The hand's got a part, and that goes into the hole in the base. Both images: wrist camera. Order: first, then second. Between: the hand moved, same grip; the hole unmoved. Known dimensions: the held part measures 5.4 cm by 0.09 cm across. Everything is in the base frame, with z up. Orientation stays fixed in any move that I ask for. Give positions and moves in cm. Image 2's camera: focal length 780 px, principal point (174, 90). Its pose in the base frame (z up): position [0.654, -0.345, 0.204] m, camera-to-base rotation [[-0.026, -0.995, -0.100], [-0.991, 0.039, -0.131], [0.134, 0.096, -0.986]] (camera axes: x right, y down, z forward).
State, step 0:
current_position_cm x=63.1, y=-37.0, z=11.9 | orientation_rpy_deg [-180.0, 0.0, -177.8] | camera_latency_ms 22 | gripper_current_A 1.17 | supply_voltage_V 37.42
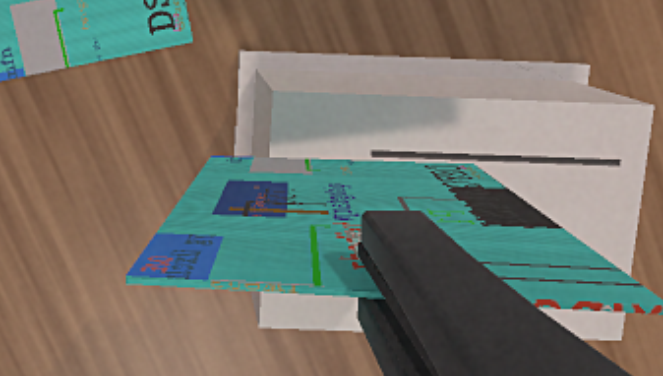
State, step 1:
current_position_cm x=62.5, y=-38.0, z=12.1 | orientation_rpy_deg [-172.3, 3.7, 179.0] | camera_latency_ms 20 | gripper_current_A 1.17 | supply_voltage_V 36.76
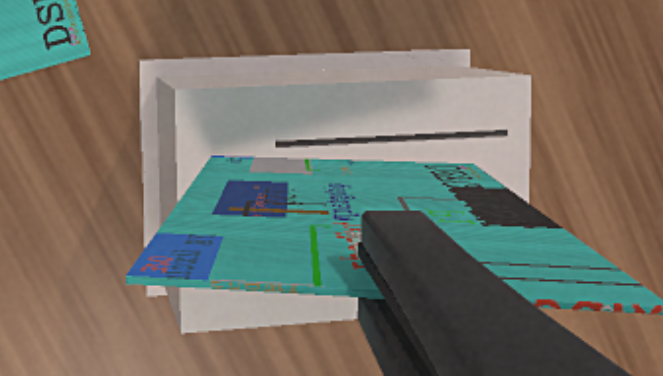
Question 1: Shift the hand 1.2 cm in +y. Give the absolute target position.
x=62.5, y=-36.8, z=12.1
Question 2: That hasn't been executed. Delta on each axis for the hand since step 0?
x=-0.6, y=-1.0, z=0.2
